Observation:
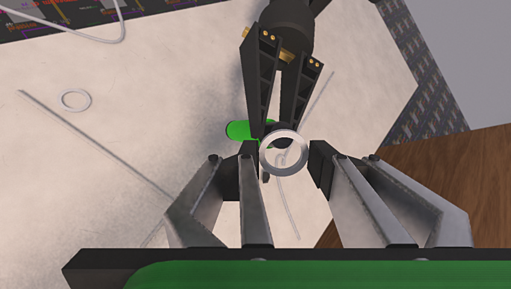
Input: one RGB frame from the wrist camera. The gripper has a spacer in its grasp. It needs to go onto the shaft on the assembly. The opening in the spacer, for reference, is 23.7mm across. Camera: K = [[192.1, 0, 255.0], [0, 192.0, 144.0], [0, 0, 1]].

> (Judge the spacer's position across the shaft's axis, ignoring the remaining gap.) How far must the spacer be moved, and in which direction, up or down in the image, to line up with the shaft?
12 mm up

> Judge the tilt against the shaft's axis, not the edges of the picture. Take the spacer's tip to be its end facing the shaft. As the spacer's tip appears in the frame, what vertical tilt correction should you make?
Tip tilted down

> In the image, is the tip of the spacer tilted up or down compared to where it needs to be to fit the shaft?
up

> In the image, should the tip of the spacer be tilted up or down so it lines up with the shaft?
down

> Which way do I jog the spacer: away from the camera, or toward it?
away

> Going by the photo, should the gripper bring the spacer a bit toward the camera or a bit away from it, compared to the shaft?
A bit away from the camera, 16 mm.

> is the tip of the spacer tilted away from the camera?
yes

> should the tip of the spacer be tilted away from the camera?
no

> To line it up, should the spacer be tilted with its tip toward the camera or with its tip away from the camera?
Tilt it 20° with its tip toward the camera.
